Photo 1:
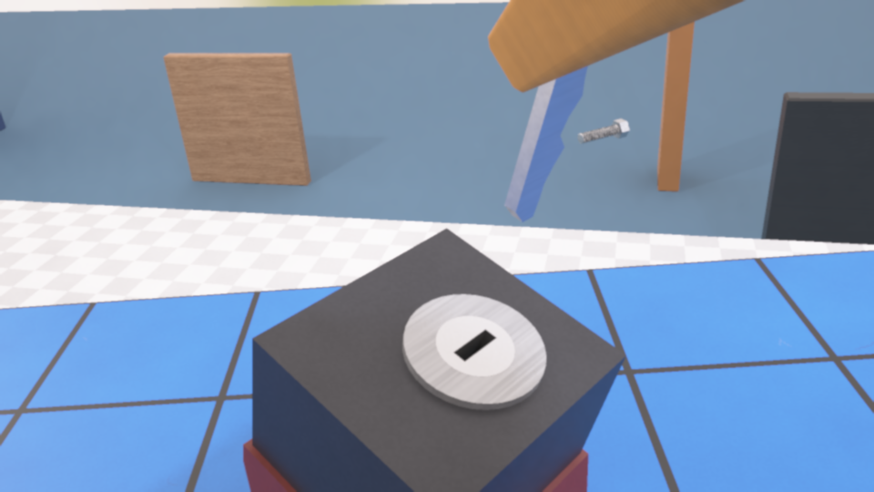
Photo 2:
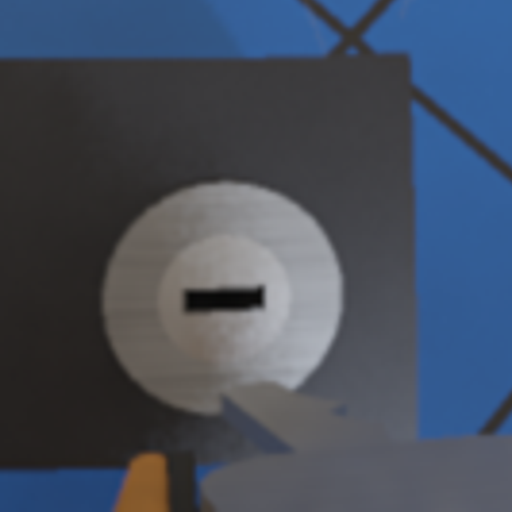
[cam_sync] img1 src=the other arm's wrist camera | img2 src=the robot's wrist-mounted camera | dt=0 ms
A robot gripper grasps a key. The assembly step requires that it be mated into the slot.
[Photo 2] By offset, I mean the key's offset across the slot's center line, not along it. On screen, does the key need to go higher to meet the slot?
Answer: Yes
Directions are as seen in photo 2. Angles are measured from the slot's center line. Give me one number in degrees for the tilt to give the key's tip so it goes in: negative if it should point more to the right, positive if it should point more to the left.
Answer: -2°
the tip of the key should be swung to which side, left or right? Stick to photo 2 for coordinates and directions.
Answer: right
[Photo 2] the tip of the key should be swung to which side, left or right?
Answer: right
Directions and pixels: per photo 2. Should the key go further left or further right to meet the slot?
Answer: right
